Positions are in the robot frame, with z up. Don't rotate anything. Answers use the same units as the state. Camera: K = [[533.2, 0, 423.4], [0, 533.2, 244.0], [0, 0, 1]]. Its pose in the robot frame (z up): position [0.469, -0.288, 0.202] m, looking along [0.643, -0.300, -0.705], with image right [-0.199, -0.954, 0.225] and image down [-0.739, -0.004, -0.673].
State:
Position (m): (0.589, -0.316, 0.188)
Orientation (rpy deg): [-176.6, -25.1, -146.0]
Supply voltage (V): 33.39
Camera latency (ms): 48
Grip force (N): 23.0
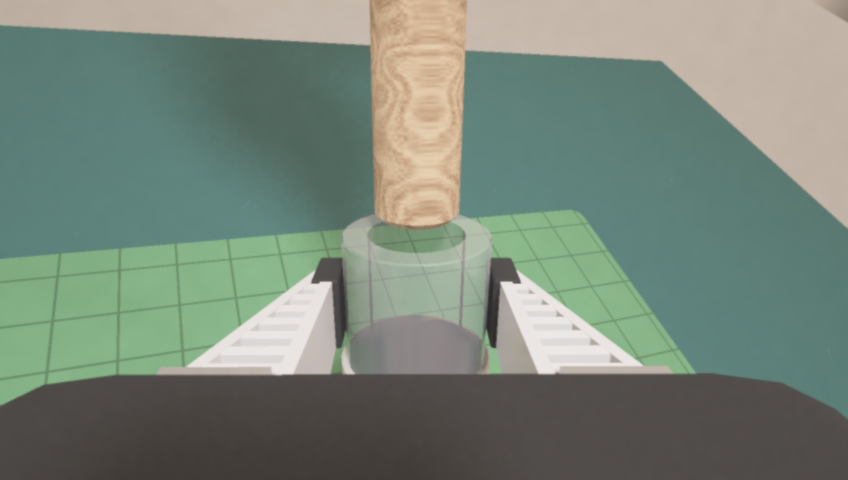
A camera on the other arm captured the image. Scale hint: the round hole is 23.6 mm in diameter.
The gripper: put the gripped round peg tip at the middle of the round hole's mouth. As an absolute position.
(0.587, -0.316, 0.184)
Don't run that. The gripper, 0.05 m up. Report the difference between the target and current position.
(0.000, 0.000, 0.050)
